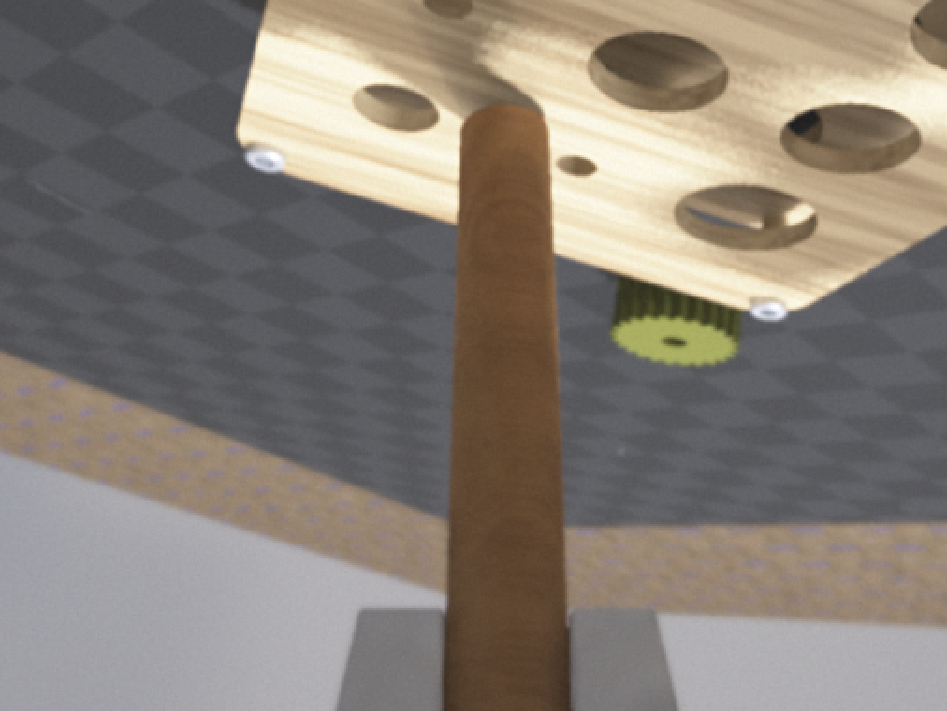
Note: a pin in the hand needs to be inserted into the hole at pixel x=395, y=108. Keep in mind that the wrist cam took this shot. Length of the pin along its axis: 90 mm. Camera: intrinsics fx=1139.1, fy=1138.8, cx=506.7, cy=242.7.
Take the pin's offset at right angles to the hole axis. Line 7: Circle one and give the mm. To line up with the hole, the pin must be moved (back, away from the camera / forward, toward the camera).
Back, away from the camera, 6.1 mm
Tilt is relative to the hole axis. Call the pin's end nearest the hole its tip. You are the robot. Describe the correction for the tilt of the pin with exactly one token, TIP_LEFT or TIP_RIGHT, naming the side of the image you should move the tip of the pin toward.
TIP_RIGHT
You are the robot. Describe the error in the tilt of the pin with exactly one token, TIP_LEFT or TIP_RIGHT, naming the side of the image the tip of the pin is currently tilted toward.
TIP_LEFT
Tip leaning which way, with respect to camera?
Away from the camera.
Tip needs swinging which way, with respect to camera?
Toward the camera.
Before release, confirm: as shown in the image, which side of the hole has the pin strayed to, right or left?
Right
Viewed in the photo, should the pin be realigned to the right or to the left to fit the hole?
Left
